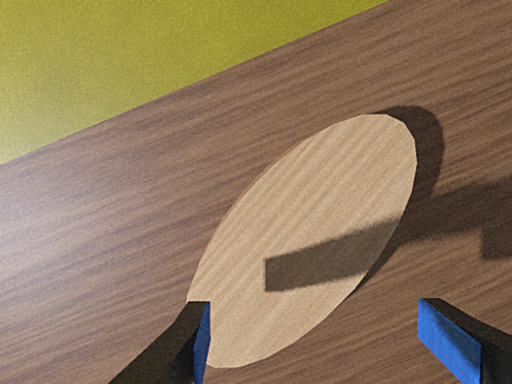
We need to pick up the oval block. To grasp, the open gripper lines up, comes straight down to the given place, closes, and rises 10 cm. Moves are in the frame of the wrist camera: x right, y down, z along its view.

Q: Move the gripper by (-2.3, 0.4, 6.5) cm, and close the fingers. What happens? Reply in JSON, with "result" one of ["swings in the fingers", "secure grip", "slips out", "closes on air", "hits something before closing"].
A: {"result": "hits something before closing"}

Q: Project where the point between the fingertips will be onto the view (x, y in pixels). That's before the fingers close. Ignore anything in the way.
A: (250, 292)
